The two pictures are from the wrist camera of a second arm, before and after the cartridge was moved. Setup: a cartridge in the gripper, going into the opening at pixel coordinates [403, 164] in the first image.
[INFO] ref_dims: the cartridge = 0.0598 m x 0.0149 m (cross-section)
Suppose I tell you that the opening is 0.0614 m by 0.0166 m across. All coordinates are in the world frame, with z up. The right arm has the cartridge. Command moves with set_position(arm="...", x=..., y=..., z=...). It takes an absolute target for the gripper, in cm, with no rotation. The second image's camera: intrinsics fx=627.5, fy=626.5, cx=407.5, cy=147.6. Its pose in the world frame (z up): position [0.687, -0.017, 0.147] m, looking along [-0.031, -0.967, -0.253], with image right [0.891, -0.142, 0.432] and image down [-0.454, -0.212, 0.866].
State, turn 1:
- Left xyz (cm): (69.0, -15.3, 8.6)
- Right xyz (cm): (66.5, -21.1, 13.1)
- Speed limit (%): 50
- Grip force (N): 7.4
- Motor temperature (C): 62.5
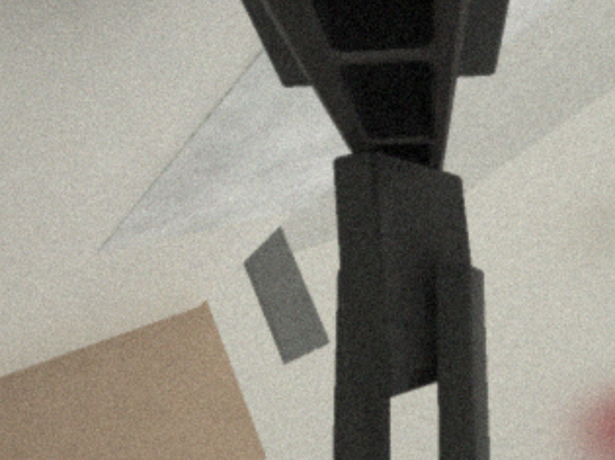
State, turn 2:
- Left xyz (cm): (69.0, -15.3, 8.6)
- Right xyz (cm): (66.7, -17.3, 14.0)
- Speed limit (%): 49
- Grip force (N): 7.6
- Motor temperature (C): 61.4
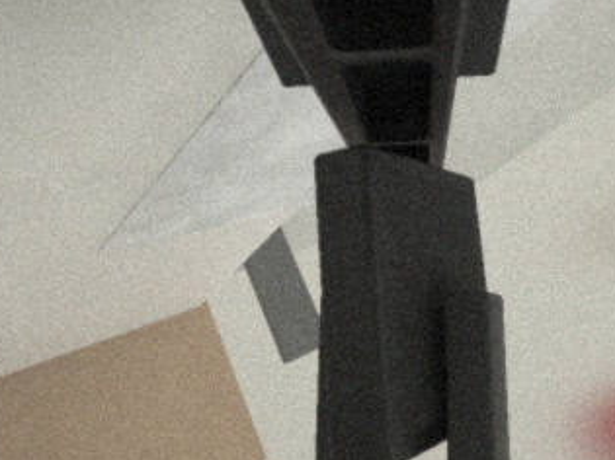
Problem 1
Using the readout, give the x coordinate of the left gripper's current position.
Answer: 69.0
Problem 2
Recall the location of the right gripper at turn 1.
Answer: (66.5, -21.1, 13.1)
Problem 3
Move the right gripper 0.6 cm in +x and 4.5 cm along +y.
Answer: set_position(arm="right", x=67.3, y=-12.8, z=14.0)
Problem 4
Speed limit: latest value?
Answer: 49%
